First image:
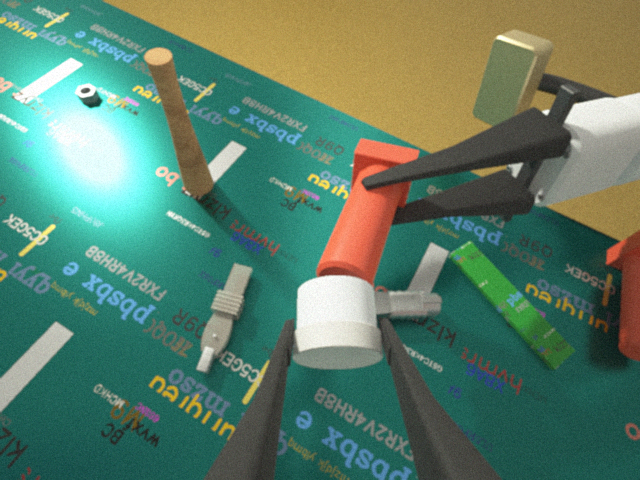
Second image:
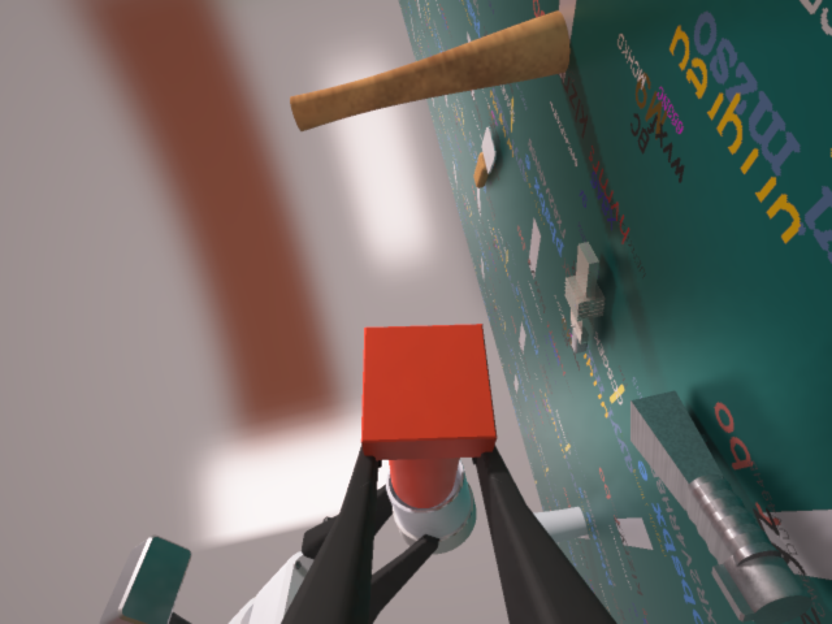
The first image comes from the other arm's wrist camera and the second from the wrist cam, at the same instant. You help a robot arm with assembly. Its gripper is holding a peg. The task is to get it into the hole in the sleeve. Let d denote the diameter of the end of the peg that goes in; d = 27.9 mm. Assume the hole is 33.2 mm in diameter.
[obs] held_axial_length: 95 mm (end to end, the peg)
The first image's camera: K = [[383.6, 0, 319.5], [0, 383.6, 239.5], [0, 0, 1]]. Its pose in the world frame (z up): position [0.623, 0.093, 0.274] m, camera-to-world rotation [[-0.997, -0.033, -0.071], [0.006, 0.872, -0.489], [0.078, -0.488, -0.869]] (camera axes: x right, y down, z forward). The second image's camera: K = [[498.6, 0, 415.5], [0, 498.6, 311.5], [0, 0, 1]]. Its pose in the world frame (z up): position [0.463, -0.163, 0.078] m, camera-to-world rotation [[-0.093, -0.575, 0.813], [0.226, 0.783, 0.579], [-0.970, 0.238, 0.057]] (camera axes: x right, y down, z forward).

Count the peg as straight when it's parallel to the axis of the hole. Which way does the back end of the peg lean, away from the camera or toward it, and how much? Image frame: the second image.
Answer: Toward the camera, 21.7 degrees.
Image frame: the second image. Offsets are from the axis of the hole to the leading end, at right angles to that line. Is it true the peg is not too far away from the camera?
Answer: Yes
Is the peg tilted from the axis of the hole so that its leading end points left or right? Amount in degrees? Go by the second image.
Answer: 5.5° left
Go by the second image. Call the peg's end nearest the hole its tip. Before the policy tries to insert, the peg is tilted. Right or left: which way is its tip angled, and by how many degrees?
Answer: Left, 5.5 degrees
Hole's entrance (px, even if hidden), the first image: (335, 291)
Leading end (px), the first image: (342, 283)
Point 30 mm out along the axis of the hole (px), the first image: (333, 238)
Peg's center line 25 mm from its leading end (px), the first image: (356, 246)
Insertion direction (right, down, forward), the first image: [0.01, 0.86, -0.52]
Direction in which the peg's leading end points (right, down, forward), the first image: [-0.33, 0.70, -0.63]
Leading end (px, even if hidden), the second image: (423, 476)
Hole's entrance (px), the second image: (424, 476)
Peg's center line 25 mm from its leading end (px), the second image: (423, 458)
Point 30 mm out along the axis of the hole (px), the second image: (411, 432)
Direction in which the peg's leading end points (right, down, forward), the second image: [0.00, 0.56, 0.83]
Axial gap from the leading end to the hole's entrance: 5 mm
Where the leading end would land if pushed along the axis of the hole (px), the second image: (425, 482)
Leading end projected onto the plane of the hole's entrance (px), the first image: (342, 291)
